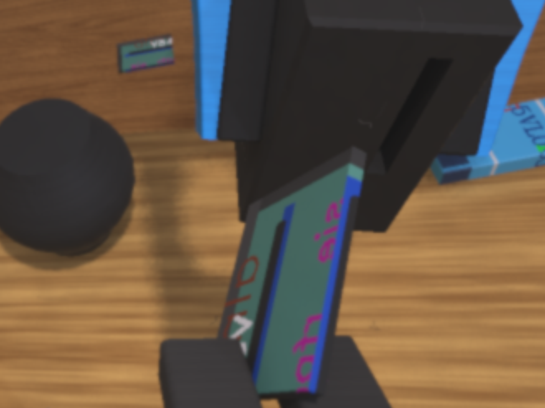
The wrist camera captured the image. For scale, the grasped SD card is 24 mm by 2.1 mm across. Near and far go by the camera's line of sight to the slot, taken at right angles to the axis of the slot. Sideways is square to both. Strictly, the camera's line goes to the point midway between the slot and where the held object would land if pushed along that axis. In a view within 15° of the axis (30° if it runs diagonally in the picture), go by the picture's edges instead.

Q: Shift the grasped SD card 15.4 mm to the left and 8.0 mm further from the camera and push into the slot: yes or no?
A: No. That move goes the wrong way. Tilt the grasped SD card's tail end 16 degrees to the right and 4 degrees nearer to the camera, pivoting on its leading end. Roll it 22 degrees anticlockwise, as seen from its tail end. Move the grasped SD card 15.4 mm to the right and 8.0 mm further from the camera. Then slide it straight in.
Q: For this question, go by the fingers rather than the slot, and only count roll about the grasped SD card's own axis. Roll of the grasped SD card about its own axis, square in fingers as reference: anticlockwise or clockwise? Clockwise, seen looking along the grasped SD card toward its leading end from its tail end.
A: clockwise
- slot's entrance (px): [405, 121]
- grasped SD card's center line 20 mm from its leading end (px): [273, 309]
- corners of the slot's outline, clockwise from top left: [428, 57], [454, 59], [386, 174], [365, 172]
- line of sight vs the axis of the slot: 49 degrees
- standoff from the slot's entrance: 13.9 mm
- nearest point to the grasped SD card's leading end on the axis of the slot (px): [424, 192]
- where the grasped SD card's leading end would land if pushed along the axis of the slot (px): [292, 111]
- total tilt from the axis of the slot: 17 degrees
